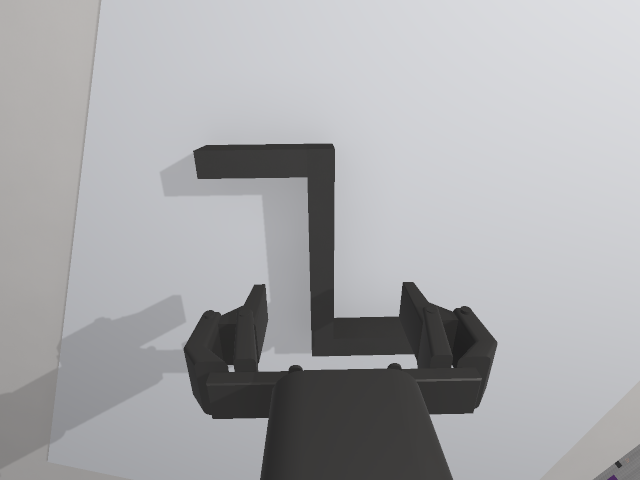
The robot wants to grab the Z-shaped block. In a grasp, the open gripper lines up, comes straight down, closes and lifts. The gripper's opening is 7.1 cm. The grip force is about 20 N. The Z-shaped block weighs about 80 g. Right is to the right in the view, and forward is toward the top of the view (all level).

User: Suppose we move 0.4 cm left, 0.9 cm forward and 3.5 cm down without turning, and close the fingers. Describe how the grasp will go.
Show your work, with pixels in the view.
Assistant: Open fingertips: (267, 257) and (382, 256)
Their height above the table: 1.8 cm
Way in: clear.
The fingers overlap it by 0.5 cm from their tips.
Width at the pads: 1.4 cm
Once gripped, the pads press on it head-on.
Weight: about 80 g
Center of mass: (321, 258), 0.4 cm horizontally from the middle of where it's gripped
The pads can hold that.
Answer: It's held firmly, and lifts cleanly.
